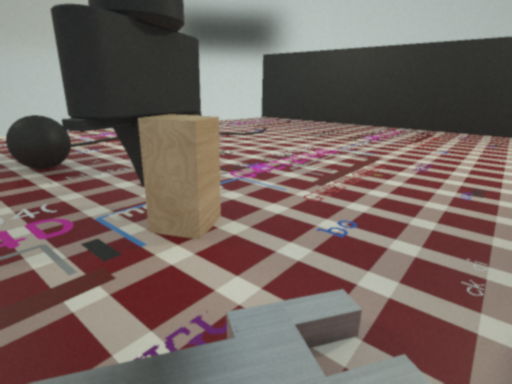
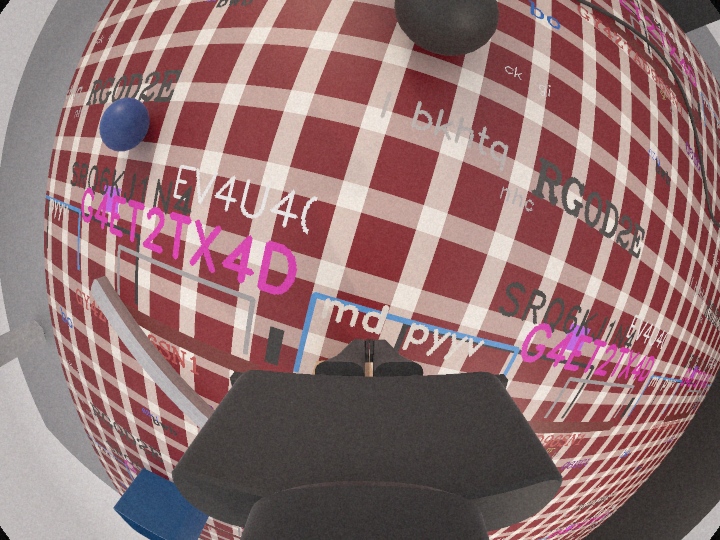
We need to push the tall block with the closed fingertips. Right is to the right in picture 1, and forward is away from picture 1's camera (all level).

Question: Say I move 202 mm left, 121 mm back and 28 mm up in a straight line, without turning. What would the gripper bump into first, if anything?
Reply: Nothing
